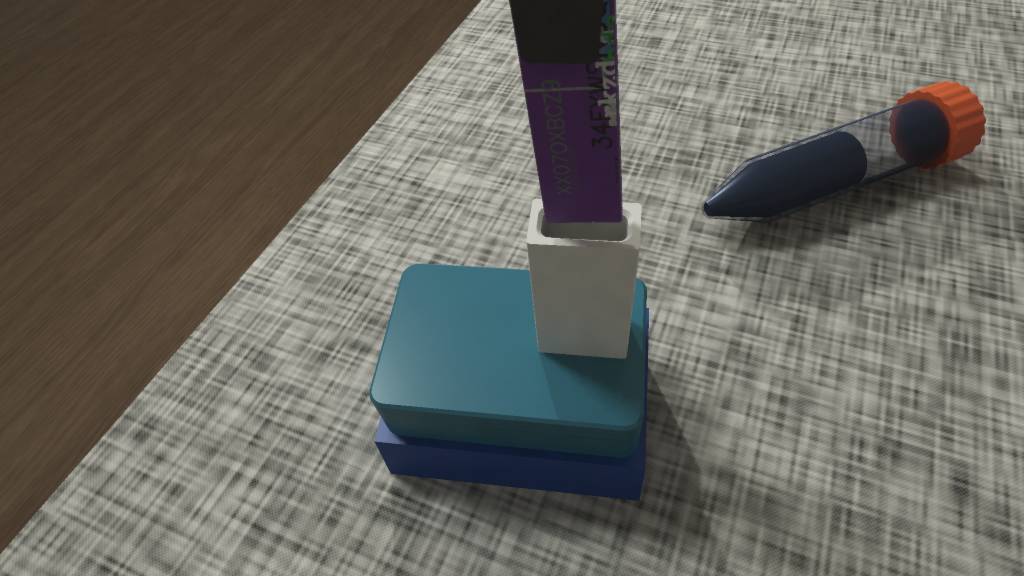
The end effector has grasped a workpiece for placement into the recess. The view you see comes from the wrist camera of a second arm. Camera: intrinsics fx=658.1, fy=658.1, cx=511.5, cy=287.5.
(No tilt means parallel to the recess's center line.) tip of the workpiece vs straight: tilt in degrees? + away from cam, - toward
-3°
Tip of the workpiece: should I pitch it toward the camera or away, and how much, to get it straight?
Away, 3°
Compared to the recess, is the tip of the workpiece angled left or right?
Right.
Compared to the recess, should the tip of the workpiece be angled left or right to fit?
Left.
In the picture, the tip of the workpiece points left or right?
right
